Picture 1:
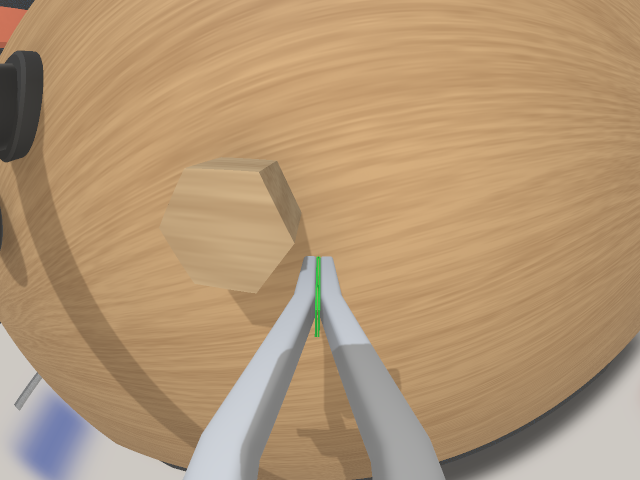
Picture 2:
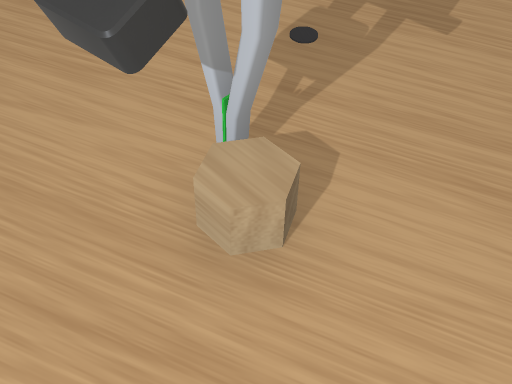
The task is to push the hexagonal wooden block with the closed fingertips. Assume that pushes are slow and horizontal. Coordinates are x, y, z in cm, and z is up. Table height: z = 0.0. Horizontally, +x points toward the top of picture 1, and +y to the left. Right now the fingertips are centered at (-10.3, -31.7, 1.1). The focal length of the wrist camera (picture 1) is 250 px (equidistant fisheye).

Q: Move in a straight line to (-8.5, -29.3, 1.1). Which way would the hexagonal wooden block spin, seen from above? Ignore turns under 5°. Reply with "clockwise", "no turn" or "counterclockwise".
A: no turn

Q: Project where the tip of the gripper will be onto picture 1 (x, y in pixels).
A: (261, 231)

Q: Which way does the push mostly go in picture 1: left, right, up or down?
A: left

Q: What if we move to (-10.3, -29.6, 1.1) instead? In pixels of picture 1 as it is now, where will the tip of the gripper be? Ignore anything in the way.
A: (273, 268)
